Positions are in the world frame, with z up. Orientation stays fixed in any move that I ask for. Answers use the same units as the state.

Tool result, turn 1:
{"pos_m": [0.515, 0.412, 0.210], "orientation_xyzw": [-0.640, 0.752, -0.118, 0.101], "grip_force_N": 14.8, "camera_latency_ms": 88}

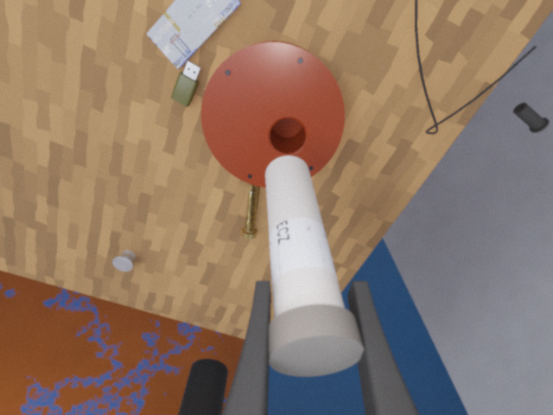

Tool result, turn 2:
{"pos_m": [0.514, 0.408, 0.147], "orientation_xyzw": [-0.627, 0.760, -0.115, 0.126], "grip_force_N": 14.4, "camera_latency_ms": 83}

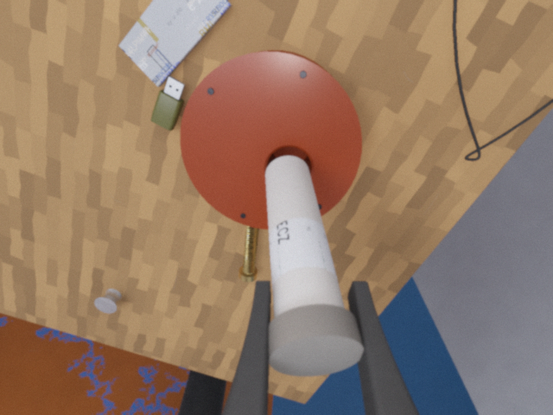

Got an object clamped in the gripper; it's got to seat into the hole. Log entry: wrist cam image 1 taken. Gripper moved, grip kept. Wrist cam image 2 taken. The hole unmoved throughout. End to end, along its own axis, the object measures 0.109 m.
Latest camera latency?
83 ms
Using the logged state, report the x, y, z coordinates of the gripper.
[0.514, 0.408, 0.147]
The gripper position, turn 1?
[0.515, 0.412, 0.210]
